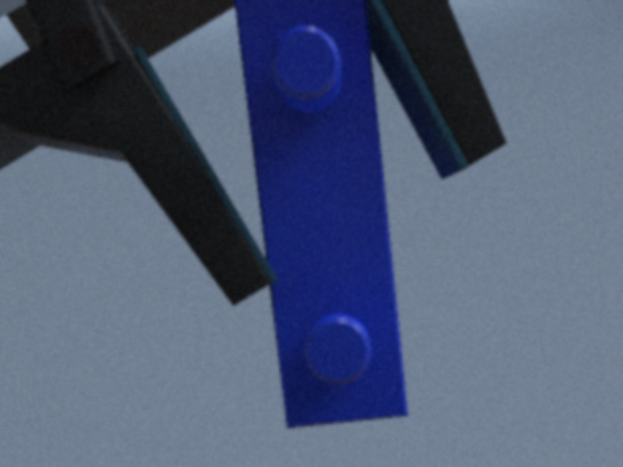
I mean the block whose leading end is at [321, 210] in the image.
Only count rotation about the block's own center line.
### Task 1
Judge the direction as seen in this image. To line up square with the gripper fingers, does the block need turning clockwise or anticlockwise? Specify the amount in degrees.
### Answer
24° anticlockwise

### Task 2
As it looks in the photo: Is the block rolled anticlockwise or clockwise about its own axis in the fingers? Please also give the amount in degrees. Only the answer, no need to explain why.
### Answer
24° clockwise

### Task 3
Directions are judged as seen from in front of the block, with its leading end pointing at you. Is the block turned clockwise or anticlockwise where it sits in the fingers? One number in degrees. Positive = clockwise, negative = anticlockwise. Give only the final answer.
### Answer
24
